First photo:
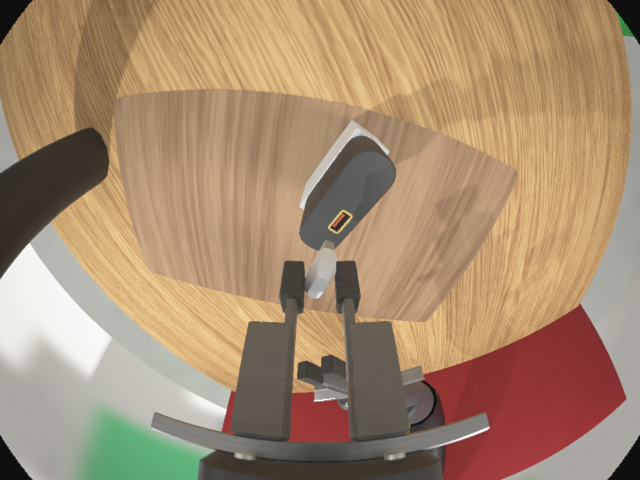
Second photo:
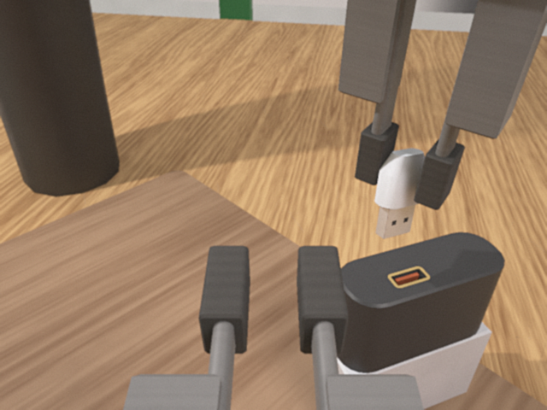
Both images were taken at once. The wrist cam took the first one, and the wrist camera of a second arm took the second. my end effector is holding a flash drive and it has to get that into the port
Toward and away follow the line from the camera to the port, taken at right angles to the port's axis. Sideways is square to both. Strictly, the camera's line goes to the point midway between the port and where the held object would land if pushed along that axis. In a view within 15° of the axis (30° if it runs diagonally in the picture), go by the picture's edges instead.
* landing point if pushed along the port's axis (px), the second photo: (384, 275)
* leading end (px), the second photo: (392, 232)
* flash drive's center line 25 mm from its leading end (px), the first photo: (318, 281)
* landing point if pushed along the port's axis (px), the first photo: (325, 228)
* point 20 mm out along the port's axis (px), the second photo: (419, 234)
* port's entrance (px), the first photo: (340, 222)
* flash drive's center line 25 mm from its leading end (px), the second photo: (405, 165)
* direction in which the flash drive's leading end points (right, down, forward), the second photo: [-0.05, 0.89, 0.45]
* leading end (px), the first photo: (324, 250)
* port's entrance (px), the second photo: (408, 277)
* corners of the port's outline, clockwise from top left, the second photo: (390, 276), (419, 268), (427, 277), (398, 286)
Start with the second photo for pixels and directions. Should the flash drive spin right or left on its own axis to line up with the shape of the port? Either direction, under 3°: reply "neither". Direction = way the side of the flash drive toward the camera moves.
left
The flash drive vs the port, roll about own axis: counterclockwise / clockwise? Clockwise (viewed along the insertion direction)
counterclockwise
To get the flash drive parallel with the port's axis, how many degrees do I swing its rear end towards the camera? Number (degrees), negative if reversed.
+9
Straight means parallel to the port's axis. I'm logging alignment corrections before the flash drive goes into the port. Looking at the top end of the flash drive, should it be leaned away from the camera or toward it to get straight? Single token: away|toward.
toward
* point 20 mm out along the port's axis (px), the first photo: (340, 244)
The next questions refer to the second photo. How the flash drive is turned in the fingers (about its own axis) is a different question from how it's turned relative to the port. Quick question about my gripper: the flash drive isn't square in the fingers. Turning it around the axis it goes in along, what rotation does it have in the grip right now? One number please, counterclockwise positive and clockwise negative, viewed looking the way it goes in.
-27°
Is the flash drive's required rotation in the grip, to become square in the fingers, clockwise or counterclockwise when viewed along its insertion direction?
Counterclockwise
